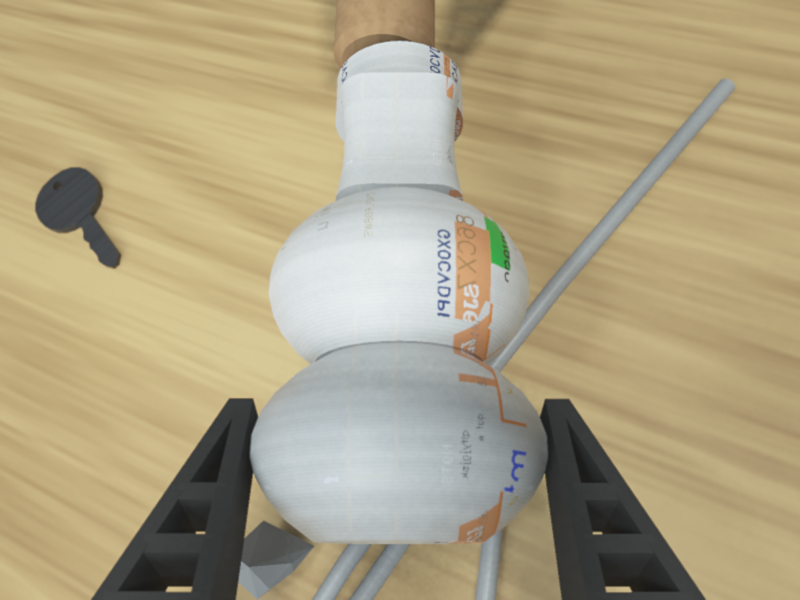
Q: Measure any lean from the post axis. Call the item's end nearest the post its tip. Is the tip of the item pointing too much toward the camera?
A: No
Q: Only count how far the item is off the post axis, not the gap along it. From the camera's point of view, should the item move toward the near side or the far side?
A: Toward the near side.
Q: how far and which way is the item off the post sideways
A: 3.9 mm right
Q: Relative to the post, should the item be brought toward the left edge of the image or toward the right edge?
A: It should be brought toward the left edge.
